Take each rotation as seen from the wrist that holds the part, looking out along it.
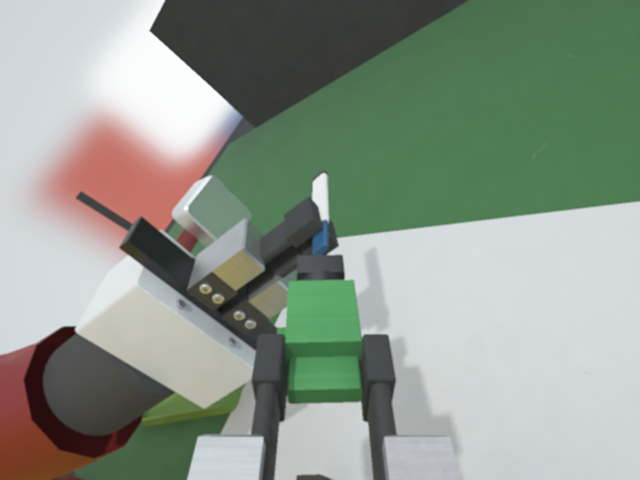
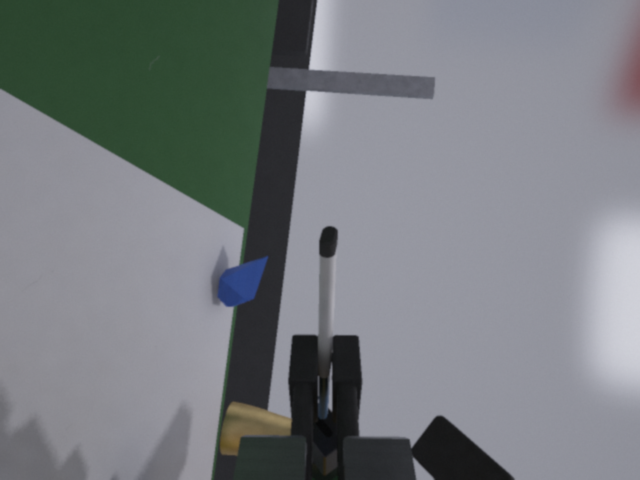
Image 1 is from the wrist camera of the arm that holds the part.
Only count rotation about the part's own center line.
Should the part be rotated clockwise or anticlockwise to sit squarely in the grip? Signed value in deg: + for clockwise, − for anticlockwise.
0
